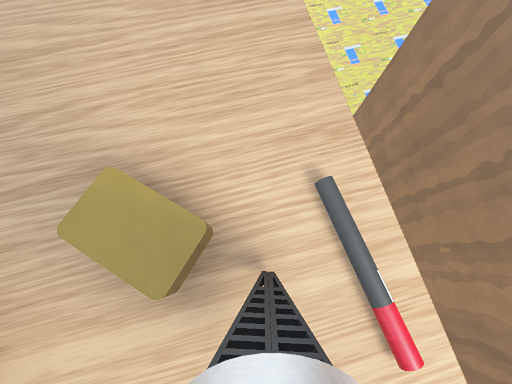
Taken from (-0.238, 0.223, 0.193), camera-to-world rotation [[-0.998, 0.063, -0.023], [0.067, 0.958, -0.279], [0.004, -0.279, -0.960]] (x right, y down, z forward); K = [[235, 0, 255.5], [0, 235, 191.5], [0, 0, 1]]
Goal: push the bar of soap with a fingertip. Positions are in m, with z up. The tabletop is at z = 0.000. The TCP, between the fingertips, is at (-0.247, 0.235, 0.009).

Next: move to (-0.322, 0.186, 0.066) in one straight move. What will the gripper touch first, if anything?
Nothing

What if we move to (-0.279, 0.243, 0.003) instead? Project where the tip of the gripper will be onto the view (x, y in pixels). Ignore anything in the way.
(310, 284)

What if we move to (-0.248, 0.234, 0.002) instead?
(268, 274)

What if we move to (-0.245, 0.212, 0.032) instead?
(264, 242)
